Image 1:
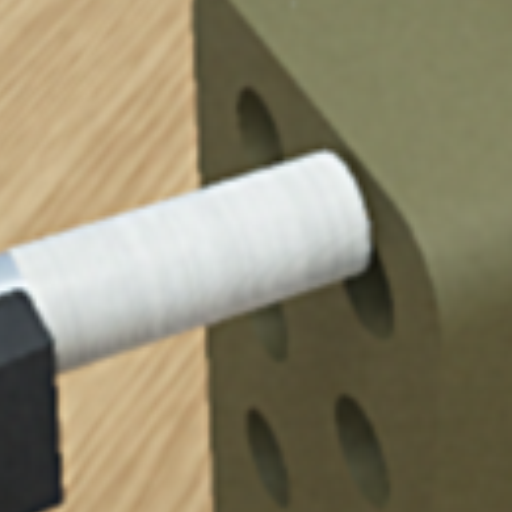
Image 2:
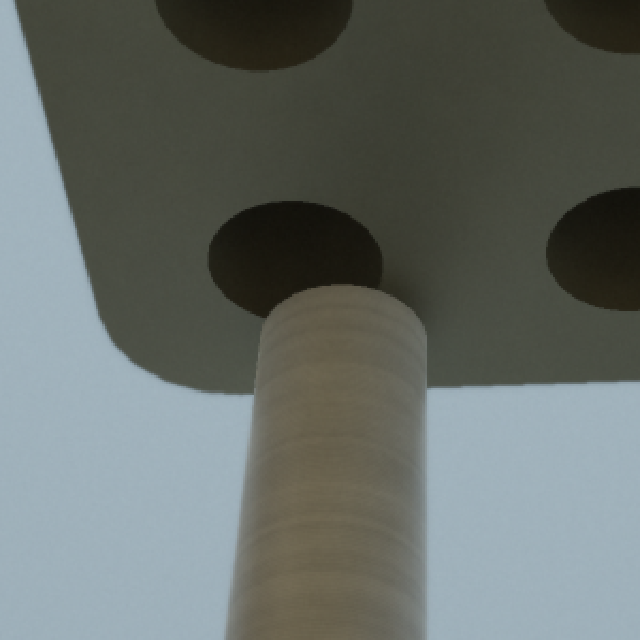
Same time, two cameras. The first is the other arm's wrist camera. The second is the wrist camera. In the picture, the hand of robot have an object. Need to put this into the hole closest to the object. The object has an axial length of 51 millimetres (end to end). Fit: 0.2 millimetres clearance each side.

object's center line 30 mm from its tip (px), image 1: (94, 293)
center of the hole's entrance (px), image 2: (295, 263)
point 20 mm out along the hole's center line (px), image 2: (272, 482)
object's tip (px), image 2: (344, 338)
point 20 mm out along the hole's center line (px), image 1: (204, 336)
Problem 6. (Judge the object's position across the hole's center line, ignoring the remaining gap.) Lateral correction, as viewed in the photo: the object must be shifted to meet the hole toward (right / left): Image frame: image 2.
Left
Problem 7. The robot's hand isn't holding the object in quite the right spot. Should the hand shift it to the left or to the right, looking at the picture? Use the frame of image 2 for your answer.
It should shift it to the left.
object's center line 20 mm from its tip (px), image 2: (330, 562)
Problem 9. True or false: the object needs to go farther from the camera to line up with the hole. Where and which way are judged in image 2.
False
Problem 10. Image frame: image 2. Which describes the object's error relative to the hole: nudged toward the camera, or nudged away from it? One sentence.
It's nudged away from the camera.
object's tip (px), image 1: (343, 211)
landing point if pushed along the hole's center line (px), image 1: (352, 208)
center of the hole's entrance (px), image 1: (364, 280)
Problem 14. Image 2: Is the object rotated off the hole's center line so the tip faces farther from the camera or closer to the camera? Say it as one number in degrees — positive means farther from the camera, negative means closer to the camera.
0
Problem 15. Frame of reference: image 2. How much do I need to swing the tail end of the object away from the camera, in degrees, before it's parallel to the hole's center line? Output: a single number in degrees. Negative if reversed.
0
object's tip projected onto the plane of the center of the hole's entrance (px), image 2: (344, 328)
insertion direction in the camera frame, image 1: [0.86, -0.24, 0.44]
